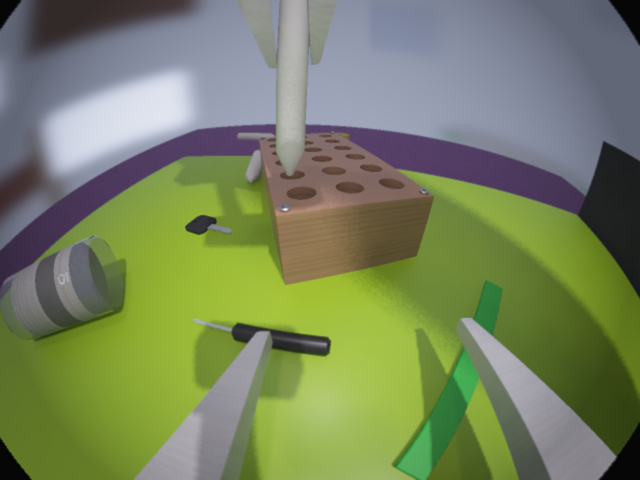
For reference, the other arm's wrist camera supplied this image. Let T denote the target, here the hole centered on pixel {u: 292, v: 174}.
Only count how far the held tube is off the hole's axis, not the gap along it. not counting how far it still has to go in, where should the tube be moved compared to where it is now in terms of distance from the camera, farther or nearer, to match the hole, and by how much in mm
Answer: farther, 17.8 mm

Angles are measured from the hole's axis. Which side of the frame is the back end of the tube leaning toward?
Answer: Right

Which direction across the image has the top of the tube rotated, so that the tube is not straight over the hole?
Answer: Right

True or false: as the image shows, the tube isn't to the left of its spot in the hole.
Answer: False

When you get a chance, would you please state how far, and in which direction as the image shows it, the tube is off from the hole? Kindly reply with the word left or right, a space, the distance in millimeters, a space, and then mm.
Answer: left 1.6 mm
